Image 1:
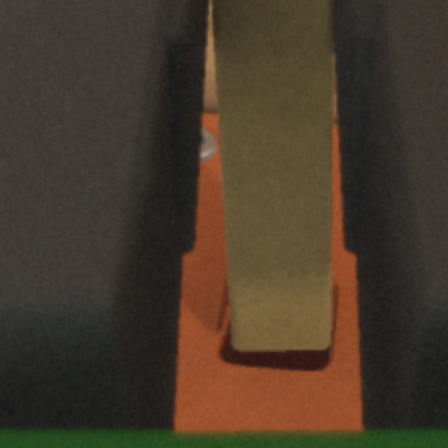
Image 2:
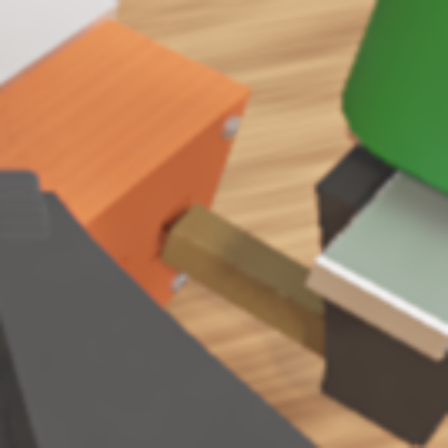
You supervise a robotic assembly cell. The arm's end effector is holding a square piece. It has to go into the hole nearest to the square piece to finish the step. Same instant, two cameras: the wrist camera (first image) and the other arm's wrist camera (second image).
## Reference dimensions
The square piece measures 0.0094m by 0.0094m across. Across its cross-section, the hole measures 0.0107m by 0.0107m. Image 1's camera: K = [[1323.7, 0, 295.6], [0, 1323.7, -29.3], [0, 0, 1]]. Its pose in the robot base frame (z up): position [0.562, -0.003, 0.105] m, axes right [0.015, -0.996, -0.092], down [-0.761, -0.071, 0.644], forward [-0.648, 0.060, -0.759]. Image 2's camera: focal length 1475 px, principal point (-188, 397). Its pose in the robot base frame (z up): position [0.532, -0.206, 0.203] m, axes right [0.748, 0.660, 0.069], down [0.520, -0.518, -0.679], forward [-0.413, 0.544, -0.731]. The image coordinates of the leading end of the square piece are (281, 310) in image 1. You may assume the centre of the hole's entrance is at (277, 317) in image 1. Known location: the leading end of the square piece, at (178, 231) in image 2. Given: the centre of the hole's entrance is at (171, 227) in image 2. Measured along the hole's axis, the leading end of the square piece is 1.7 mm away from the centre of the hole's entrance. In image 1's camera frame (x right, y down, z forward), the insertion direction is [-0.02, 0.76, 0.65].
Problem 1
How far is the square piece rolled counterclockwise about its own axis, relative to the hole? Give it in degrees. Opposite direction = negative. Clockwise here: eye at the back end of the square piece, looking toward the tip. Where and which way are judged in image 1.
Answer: 6
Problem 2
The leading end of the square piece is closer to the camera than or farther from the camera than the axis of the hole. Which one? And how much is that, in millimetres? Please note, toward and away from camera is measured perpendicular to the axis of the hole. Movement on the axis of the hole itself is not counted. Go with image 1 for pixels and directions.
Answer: 0 mm
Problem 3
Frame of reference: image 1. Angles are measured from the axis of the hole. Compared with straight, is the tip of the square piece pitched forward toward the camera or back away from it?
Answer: The tip is pitched forward toward the camera.
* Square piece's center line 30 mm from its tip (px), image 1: (275, 76)
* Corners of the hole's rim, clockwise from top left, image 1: (230, 268), (336, 277), (328, 370), (216, 360)
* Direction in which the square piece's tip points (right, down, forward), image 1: [0.01, 0.80, 0.60]
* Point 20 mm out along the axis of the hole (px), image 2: (266, 280)
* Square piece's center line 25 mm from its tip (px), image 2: (297, 302)
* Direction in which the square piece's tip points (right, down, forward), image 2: [-0.76, -0.54, 0.35]
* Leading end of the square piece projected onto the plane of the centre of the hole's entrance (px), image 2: (171, 227)
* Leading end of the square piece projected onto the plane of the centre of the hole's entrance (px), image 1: (281, 320)
